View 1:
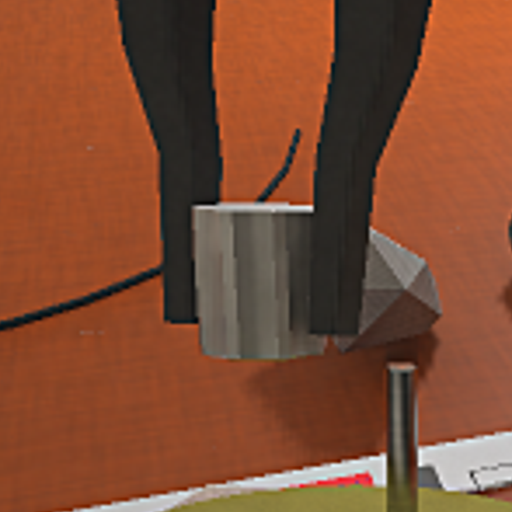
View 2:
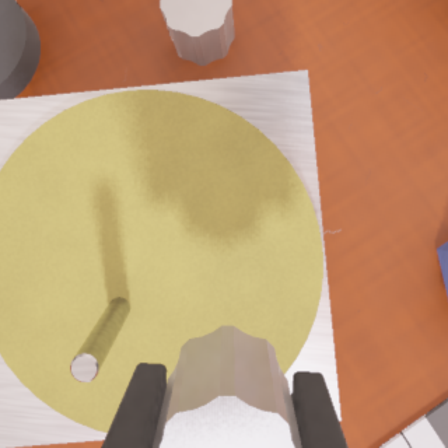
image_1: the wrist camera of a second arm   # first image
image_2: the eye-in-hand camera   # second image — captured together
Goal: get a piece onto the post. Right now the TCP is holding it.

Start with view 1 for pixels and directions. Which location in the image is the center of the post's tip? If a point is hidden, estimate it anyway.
(401, 365)

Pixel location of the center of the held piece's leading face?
(264, 350)

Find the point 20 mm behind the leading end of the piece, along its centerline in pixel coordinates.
(258, 229)

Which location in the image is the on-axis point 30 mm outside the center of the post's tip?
(400, 177)

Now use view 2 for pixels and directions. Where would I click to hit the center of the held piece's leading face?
(227, 384)

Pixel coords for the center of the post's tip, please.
(83, 369)

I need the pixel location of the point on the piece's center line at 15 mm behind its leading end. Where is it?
(227, 435)

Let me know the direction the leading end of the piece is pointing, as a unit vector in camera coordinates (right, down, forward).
[0.01, -0.02, 1.00]

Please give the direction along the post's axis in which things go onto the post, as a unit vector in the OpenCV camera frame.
[0.03, -0.02, 1.00]

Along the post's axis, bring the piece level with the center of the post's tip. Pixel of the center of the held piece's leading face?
(227, 383)

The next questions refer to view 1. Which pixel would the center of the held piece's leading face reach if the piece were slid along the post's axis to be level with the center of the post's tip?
(264, 352)

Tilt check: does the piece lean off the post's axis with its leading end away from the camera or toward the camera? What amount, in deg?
0°

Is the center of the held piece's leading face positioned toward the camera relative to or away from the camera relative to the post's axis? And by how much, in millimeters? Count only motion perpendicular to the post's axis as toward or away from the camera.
Away, 12.3 mm

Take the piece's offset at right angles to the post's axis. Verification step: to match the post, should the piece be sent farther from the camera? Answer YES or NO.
NO
